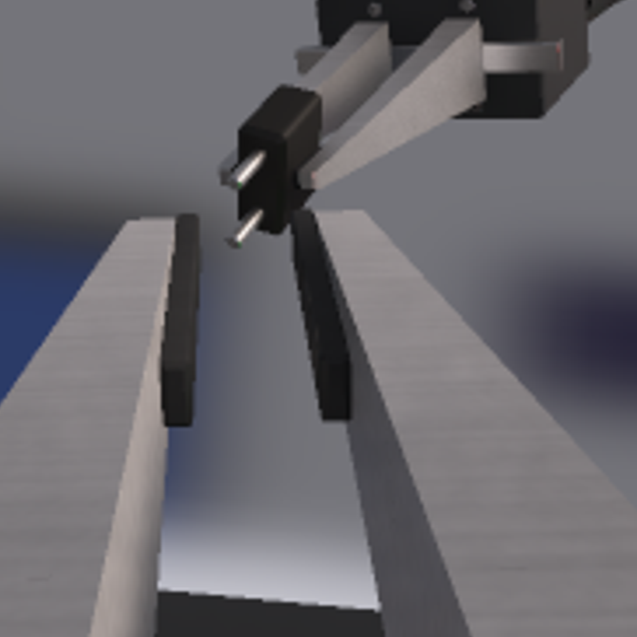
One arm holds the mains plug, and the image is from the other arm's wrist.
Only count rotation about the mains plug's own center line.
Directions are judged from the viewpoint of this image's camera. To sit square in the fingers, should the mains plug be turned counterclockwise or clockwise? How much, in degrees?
15° counterclockwise
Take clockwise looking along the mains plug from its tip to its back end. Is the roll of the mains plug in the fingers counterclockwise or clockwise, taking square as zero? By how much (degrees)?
15° clockwise
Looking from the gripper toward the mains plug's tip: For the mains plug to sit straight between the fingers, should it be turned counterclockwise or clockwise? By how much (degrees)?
15° clockwise
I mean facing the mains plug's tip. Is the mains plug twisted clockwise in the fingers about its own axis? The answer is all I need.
yes
